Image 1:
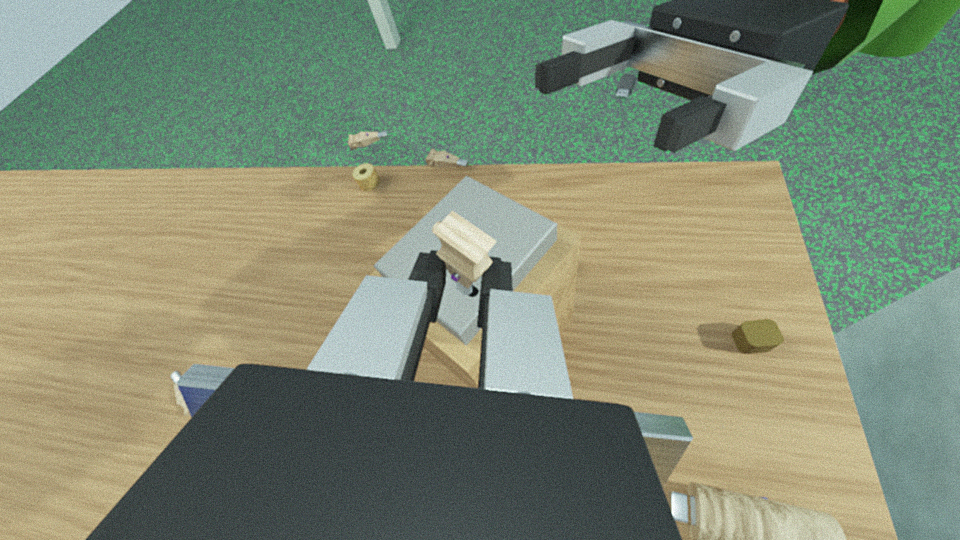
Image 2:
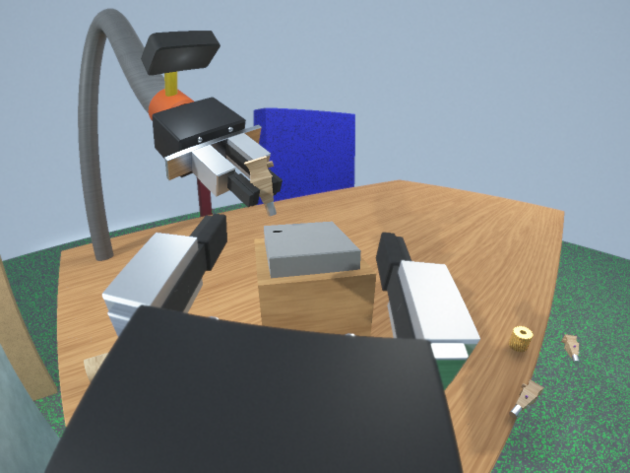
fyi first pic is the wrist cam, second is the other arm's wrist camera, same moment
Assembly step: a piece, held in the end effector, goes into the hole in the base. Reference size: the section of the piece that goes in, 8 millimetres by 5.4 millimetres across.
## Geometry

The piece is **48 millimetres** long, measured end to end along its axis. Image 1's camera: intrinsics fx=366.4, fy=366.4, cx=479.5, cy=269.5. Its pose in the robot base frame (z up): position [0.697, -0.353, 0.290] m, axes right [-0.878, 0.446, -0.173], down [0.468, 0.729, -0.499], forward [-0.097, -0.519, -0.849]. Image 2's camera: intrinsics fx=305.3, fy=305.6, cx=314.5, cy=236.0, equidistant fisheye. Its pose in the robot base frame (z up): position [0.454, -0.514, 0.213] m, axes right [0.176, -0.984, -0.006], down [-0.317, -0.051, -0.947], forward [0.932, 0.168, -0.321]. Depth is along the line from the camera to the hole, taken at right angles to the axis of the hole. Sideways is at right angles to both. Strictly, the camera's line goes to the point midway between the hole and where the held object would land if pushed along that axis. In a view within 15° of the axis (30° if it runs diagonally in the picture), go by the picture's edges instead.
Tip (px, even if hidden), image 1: [463, 287]
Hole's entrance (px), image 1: [470, 290]
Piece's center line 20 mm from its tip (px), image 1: [464, 270]
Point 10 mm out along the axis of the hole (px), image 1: [466, 280]
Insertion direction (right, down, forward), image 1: [0.17, 0.50, 0.85]
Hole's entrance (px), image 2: [277, 231]
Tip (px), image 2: [272, 214]
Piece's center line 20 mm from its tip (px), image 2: [265, 192]
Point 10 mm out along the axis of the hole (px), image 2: [276, 220]
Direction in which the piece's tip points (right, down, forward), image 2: [0.24, 0.89, 0.40]
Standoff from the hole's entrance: 13.6 mm
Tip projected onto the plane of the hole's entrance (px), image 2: [273, 230]
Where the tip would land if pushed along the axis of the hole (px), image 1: [469, 300]
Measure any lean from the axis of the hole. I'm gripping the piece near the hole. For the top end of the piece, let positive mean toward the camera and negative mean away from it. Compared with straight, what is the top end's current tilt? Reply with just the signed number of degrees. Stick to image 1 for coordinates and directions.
12
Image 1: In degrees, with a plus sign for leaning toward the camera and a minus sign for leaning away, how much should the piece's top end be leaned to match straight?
-12°
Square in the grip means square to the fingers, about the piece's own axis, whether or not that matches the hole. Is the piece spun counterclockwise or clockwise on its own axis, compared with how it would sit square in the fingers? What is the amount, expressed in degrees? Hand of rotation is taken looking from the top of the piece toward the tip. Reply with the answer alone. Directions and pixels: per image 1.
32 deg clockwise
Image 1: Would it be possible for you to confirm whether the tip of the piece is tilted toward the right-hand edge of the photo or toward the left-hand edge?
It is tilted toward the left-hand edge.
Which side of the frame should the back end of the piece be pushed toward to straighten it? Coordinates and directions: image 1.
Left
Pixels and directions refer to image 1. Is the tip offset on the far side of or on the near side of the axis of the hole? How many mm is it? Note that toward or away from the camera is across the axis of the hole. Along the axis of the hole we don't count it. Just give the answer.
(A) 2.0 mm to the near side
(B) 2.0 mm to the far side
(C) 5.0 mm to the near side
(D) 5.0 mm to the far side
C
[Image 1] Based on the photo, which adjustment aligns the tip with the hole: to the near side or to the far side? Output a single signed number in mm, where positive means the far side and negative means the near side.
5.0
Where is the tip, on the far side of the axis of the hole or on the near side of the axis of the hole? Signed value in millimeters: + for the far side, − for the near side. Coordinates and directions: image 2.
4.3
